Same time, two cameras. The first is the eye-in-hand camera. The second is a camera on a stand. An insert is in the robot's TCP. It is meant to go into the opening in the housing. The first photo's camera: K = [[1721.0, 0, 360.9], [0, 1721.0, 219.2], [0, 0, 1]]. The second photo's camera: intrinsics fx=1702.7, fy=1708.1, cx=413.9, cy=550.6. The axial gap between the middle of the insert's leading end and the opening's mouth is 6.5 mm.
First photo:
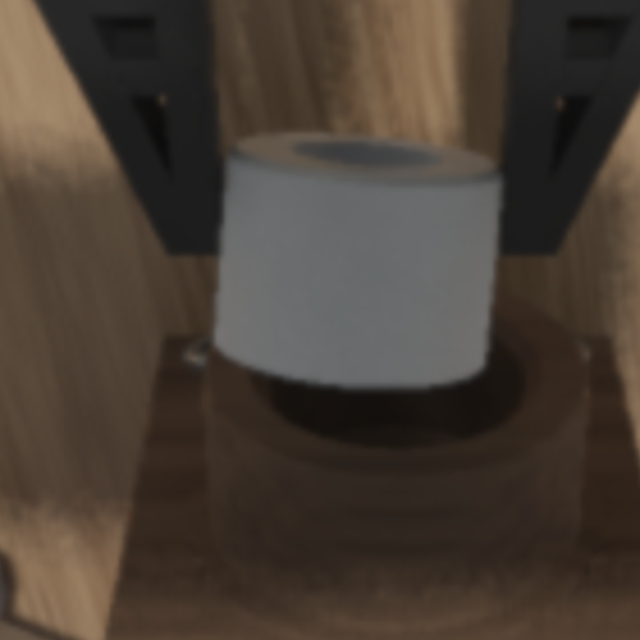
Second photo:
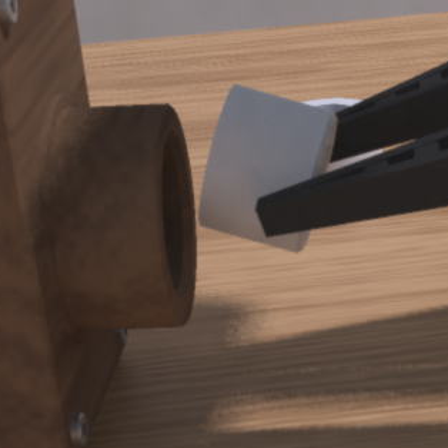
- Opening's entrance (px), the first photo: [395, 363]
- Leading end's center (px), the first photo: [350, 347]
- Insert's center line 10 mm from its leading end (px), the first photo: [360, 223]
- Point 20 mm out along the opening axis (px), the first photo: [398, 150]
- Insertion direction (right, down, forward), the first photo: [0.00, 0.88, 0.47]
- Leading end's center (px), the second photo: [218, 155]
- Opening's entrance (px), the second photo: [177, 216]
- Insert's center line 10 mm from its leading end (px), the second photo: [283, 174]
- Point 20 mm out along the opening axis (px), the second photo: [311, 211]
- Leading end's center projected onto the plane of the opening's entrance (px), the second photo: [175, 157]
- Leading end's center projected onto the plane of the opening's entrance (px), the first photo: [350, 415]
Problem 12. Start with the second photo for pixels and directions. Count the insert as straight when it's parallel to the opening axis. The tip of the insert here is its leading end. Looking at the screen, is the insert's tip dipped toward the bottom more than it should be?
No
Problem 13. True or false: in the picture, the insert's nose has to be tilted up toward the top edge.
False
